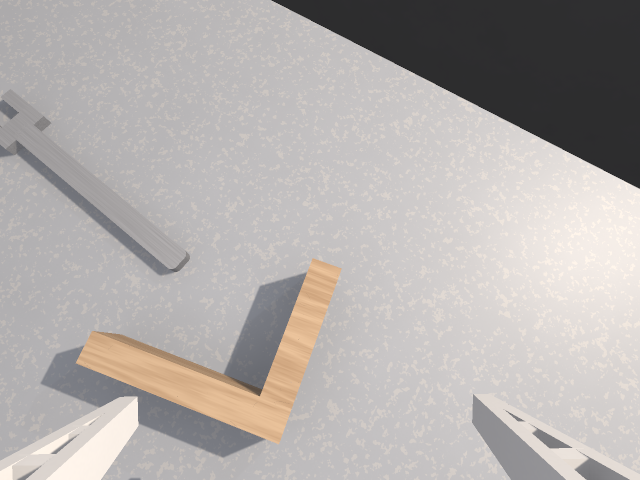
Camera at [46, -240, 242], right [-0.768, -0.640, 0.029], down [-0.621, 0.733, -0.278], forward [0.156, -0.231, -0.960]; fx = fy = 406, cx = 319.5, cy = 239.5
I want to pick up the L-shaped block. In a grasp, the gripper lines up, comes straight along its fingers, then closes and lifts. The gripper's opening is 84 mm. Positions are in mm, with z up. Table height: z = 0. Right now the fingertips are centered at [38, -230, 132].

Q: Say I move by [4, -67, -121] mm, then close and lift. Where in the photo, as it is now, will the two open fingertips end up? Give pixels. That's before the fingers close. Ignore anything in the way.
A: [304, 283] and [448, 283]

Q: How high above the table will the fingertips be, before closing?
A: 10 mm

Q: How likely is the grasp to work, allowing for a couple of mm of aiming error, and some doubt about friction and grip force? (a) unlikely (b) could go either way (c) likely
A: a

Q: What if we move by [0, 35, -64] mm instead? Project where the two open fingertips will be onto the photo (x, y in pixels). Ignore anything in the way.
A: [137, 465] and [358, 462]

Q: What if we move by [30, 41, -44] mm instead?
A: [37, 434] and [285, 431]

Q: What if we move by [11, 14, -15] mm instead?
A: [96, 418] and [393, 415]

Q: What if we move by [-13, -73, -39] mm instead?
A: [346, 261] and [566, 262]

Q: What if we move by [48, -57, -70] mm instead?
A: [217, 220] and [396, 220]

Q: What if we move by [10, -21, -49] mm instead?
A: [212, 330] and [431, 329]

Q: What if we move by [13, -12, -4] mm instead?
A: [145, 339] and [452, 338]
